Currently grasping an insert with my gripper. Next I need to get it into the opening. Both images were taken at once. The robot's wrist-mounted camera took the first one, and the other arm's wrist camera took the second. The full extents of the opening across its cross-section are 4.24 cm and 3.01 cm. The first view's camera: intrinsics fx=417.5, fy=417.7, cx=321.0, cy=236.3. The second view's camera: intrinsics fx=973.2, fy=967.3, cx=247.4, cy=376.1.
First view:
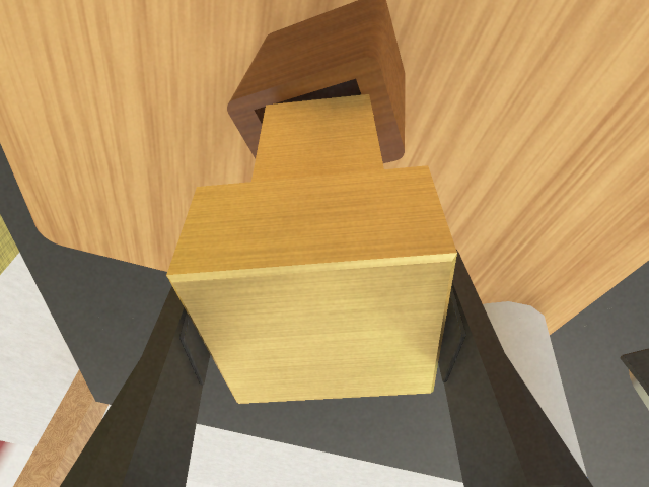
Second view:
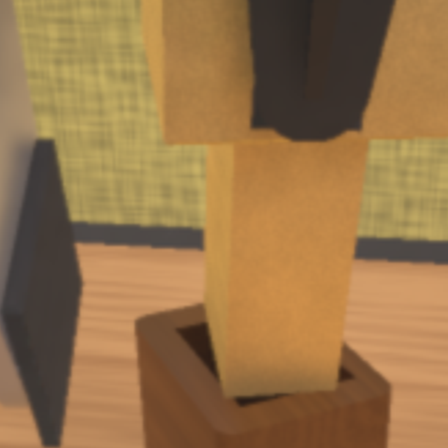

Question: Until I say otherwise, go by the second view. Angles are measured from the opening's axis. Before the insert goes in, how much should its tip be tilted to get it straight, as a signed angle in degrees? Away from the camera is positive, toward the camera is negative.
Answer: -8°
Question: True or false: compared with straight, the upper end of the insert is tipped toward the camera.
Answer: True
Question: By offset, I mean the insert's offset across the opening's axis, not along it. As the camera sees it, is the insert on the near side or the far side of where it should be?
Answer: the near side
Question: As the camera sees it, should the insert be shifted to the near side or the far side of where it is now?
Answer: the far side
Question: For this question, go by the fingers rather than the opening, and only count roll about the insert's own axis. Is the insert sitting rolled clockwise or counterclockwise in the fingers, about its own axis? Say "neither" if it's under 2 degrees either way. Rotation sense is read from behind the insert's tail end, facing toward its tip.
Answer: counterclockwise
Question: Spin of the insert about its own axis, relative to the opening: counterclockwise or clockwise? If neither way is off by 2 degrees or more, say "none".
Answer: clockwise
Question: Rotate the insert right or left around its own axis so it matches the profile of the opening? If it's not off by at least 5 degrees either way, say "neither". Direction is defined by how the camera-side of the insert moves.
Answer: right
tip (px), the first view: (320, 131)
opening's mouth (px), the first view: (317, 128)
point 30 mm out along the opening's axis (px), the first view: (304, 175)
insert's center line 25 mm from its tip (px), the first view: (321, 167)
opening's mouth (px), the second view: (261, 352)
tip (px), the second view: (266, 343)
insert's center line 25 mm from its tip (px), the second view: (272, 257)
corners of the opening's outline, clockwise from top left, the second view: (174, 328), (278, 306), (356, 378), (240, 407)
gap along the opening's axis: 0.4 cm
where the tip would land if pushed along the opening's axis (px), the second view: (266, 356)
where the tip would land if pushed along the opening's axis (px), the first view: (322, 126)
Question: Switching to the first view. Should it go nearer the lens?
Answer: No
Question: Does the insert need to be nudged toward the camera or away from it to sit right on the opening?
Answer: Away from it
